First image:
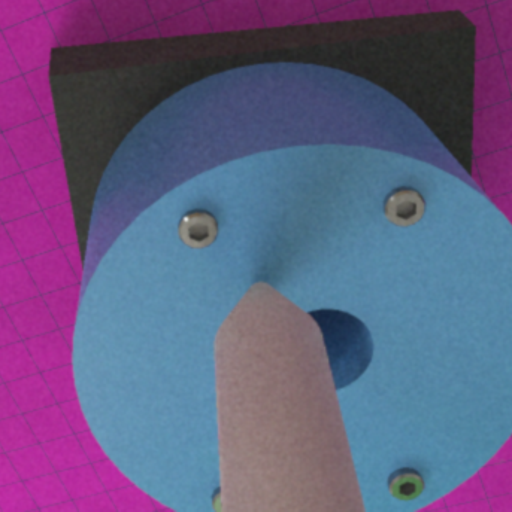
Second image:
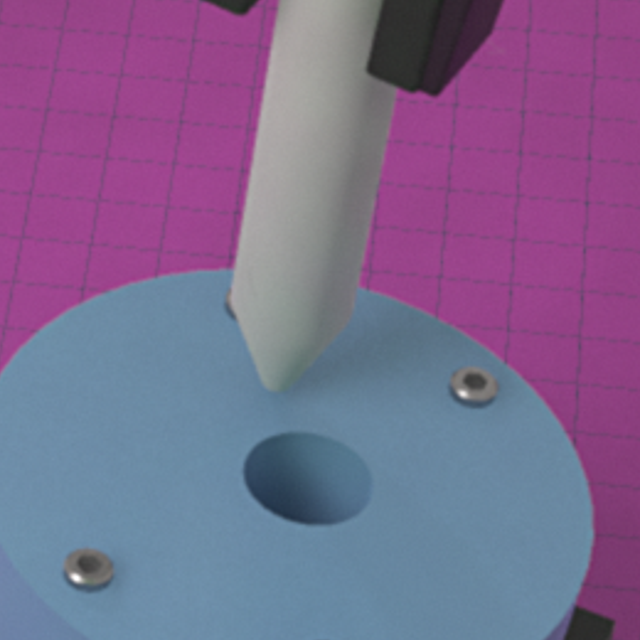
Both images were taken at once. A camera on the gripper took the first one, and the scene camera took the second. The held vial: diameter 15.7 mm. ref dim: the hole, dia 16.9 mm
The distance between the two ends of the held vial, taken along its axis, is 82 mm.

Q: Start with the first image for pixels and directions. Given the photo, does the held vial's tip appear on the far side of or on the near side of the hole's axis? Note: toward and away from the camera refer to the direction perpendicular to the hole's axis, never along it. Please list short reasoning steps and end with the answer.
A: The first image: leading end at [260, 292], hole at [323, 351]
The second image: leading end at [277, 381], hole at [308, 478]
Let g be the gap along the axis, d the offset away from the first image's camera, and s the offset to the right in the first image
s ≈ -7.3 mm
In the first image it looks -11.3 mm out along the axis: 0.61 g + 0.79 d + 0.03 s = -11.3
In the second image it looks 11.2 mm out along the axis: 0.72 g - 0.69 d - 0.01 s = 11.2
Solving: g = 1.2 mm, d = -14.9 mm
Answer: near side
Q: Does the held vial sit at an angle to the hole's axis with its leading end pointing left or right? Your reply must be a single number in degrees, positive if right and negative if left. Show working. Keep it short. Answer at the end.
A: Leading end at [260, 292]
30 mm back along its center line: [279, 423]
If it were straight, that would be at [289, 419]
The difference has a component of 10.2 px left
At about 7.91 px/mm, that's 10.2 / 7.91 = 1.3 mm
Its tail end leans asin(1.3 / 30) = 2° that way, so its leading end points right
Answer: 2
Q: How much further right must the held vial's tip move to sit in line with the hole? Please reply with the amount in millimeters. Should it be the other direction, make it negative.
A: 7.3
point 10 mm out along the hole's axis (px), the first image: [335, 390]
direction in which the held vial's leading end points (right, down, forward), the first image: [0.04, -0.40, 0.91]
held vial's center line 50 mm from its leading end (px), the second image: [331, 81]
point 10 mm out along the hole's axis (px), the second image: [322, 422]
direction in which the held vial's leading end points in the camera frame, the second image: [-0.02, 0.64, 0.77]
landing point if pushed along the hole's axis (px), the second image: [275, 388]
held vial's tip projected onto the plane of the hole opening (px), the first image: [259, 288]
